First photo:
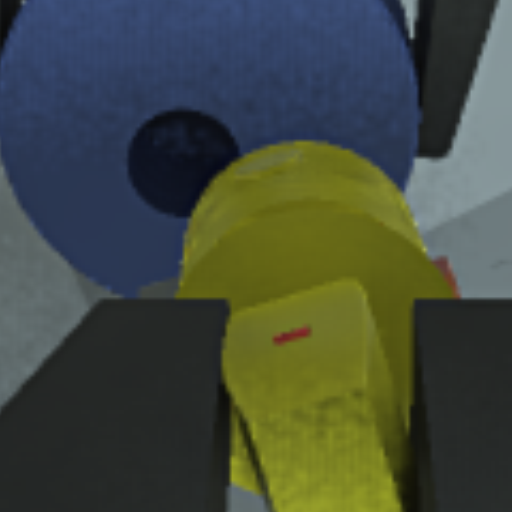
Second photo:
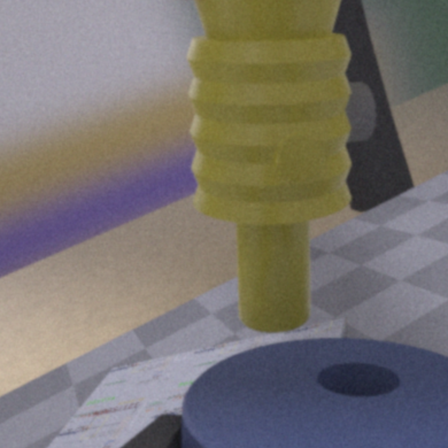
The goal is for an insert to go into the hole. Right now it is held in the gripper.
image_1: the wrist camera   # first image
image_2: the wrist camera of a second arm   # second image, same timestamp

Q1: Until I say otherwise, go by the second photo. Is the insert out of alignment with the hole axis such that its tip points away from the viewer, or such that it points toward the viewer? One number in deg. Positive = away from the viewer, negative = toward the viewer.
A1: 10
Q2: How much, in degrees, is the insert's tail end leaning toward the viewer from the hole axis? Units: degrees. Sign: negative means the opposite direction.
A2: 10
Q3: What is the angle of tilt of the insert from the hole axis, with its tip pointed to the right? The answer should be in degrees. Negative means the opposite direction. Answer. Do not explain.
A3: 1
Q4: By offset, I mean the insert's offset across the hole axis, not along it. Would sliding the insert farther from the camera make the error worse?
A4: Yes
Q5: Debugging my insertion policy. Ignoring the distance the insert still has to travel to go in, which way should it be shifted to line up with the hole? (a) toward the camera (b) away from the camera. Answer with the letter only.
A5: a
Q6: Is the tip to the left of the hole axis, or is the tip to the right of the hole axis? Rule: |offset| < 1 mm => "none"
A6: Left
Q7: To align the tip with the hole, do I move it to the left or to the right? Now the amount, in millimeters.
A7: 11 mm right
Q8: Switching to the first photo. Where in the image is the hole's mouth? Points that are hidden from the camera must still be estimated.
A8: (184, 163)
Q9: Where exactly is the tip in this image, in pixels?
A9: (297, 219)
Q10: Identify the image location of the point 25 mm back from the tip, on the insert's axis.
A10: (305, 284)
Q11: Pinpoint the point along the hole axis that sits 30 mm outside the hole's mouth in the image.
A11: (162, 291)
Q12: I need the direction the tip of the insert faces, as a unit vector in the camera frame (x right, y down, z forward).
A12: [-0.04, -0.28, 0.96]
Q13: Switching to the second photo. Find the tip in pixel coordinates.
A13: (275, 315)
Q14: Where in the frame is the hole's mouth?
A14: (358, 378)
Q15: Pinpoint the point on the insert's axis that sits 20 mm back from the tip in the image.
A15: (271, 166)
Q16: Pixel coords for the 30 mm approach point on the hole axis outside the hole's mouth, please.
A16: (361, 143)
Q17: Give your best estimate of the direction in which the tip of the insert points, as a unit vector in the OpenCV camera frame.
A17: [0.01, 0.98, 0.19]
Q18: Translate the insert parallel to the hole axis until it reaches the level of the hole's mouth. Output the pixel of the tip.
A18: (274, 372)
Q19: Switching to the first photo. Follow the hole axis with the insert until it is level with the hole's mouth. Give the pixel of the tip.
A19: (298, 190)
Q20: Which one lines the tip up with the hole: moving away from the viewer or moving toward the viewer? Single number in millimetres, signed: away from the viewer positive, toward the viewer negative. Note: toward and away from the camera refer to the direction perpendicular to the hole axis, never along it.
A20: -1
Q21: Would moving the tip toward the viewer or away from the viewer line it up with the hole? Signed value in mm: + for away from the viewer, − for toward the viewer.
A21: -1
